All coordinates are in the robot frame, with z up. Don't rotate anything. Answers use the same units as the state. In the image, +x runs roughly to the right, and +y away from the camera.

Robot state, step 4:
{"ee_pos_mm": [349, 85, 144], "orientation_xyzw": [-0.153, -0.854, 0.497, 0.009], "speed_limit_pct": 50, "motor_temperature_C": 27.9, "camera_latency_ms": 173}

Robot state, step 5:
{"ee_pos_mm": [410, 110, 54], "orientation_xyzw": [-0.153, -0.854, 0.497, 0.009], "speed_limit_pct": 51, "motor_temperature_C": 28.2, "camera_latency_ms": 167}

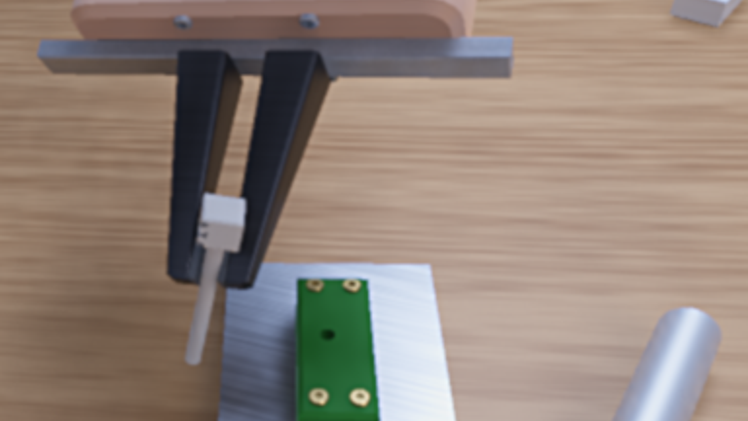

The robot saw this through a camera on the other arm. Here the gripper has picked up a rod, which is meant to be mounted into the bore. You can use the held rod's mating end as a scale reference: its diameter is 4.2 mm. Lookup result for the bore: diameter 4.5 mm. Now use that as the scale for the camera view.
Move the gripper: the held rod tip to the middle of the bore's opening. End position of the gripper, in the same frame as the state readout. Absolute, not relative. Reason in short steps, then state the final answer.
Now at [410, 110, 54]
Move by [38, 11, 0]
x: 410 + 38 = 448
y: 110 + 11 = 121
z: 54 + 0 = 54
=> [448, 121, 54]
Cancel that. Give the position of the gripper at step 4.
[349, 85, 144]
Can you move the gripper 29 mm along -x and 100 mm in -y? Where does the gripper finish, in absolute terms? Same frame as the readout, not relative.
[381, 10, 54]
